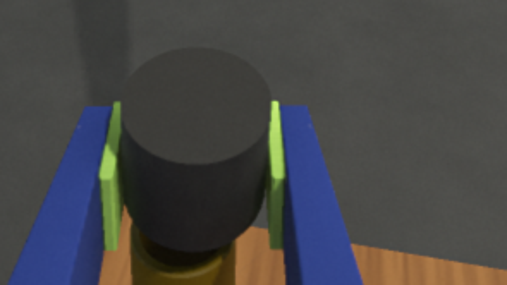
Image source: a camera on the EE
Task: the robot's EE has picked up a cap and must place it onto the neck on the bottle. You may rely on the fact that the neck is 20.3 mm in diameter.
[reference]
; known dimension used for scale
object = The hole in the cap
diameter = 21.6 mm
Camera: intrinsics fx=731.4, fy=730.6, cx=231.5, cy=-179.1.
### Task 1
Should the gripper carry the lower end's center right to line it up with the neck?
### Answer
no

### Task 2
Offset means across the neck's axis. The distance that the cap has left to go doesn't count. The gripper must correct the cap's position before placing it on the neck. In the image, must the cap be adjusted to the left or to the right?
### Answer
To the left
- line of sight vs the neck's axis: 42°
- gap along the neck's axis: 10.5 mm

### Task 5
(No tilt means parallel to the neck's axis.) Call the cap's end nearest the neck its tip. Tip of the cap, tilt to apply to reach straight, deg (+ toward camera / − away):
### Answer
6°

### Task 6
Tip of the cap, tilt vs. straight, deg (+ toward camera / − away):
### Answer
-6°
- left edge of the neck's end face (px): [131, 230]
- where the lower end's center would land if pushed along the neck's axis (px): [194, 228]
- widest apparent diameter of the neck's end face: 103 px
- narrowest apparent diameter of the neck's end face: 87 px
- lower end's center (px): [194, 185]
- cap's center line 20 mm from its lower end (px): [196, 105]
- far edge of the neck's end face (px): [183, 186]
